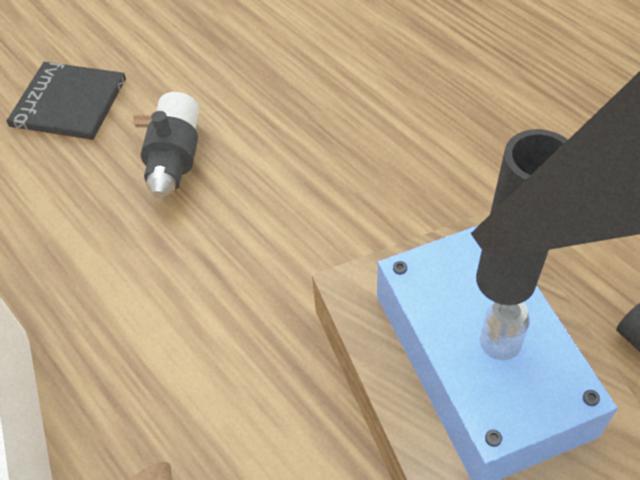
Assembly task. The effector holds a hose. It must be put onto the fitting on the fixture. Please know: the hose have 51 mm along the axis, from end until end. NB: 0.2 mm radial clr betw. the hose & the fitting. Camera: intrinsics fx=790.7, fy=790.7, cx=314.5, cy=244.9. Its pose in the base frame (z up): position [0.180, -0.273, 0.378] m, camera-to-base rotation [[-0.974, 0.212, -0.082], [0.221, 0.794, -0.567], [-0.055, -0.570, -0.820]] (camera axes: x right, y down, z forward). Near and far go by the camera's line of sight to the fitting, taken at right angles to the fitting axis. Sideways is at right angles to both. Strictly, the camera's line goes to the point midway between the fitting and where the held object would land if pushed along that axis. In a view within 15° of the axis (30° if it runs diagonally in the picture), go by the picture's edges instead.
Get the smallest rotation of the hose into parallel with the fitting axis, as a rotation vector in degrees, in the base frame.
[-1, 1, 0]
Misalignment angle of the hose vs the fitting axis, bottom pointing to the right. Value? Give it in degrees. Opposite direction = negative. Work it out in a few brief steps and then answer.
Bottom at (505, 280)
50 mm back along its center line: (541, 158)
If it were straight, that would be at (537, 160)
The difference has a component of 2.4 px to the right
At about 4.61 px/mm, that's 2.4 / 4.61 = 0.5 mm
Its rear end leans asin(0.5 / 50) = 1° that way, so its bottom points to the left
Final answer: -1
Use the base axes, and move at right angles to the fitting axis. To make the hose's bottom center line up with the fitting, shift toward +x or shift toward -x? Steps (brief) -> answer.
Move to the right ≈ 3.3 mm, along [-0.83, 0.55, 0.00]
Move further from the camera ≈ -2.5 mm, along [-0.55, -0.83, 0.00]
x: 3.3 × -0.83 + -2.5 × -0.55 = -1.4 mm
Final answer: -x
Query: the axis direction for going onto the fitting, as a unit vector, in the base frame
[0.00, 0.00, -1.00]
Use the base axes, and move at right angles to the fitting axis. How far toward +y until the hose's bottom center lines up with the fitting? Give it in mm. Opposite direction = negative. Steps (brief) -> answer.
Move to the right ≈ 3.3 mm, along [-0.83, 0.55, 0.00]
Move further from the camera ≈ -2.5 mm, along [-0.55, -0.83, 0.00]
y: 3.3 × 0.55 + -2.5 × -0.83 = 3.9 mm
Final answer: 3.9
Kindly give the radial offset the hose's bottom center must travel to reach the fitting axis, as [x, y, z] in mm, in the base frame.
[-1.4, 3.9, 0.0]
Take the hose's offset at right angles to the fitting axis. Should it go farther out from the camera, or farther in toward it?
Farther in toward the camera, 2.5 mm.
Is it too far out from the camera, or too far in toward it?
Too far out from the camera, 2.5 mm.
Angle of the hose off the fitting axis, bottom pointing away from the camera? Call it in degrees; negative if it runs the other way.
-1
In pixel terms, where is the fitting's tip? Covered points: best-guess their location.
(509, 310)
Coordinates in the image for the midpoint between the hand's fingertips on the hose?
(515, 220)
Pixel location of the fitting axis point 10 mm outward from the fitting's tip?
(515, 291)
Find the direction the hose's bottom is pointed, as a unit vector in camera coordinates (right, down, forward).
[0.04, 0.58, 0.81]
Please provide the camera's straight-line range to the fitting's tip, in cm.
23.1 cm
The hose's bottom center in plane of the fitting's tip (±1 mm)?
No
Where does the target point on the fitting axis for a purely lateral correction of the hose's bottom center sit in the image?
(515, 291)
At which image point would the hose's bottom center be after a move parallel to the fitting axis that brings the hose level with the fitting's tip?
(500, 300)
